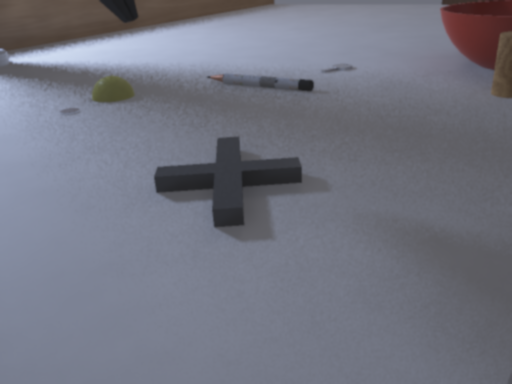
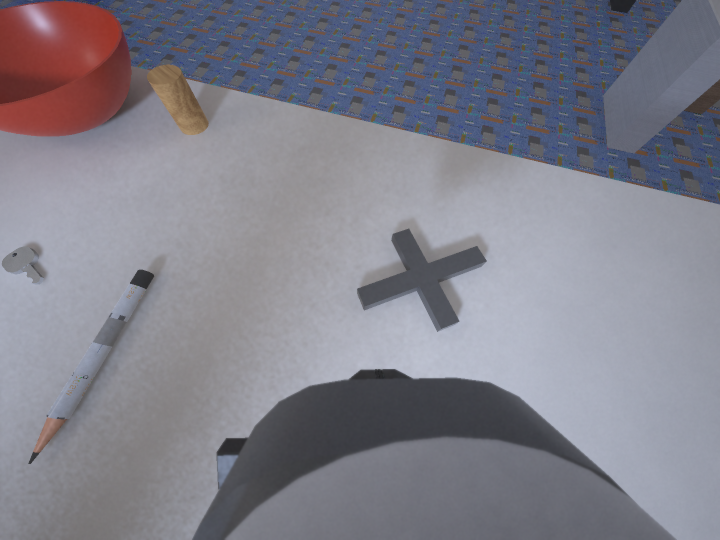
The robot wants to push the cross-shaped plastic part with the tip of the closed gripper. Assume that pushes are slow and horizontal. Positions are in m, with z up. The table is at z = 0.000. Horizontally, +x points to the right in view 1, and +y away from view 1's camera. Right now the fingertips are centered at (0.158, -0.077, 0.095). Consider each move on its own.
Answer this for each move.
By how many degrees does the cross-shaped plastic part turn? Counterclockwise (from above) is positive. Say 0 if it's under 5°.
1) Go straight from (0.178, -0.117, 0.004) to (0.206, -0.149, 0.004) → 17
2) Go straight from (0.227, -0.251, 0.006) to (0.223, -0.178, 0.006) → 0
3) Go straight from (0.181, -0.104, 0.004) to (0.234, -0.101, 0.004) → -20
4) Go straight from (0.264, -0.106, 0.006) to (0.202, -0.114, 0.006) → 32
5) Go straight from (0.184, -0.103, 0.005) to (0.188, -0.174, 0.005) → 35
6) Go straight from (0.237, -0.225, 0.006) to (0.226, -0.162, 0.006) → 0
